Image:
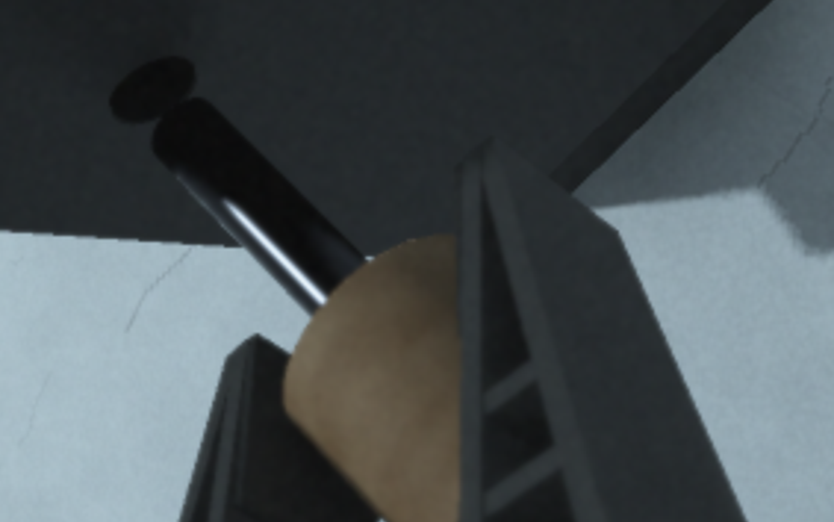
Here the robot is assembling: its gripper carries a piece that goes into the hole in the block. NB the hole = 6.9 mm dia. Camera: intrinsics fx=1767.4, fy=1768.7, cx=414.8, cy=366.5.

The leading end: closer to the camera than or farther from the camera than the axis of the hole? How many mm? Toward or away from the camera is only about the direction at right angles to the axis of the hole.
1.6 mm farther
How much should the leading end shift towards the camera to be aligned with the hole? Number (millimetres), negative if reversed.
+1.6
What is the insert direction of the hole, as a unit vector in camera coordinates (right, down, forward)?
[-0.48, -0.80, 0.36]
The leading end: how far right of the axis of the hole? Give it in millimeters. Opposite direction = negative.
+0.5
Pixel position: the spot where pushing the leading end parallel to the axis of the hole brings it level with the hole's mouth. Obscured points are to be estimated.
(165, 98)
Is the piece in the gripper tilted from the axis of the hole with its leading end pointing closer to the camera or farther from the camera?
farther
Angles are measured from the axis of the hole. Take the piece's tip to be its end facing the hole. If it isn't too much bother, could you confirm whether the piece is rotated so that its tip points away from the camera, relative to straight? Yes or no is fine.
Yes
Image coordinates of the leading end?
(183, 129)
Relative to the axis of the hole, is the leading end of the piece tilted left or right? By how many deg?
11° left
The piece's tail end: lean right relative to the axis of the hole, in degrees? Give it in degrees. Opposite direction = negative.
+11
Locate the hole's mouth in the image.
(153, 91)
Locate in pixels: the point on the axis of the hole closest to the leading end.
(172, 123)
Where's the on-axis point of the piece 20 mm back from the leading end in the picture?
(345, 295)
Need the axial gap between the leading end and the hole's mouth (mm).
3.1
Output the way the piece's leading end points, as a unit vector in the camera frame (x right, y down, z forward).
[-0.62, -0.63, 0.48]
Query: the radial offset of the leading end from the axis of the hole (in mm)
1.6
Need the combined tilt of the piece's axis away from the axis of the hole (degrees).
14
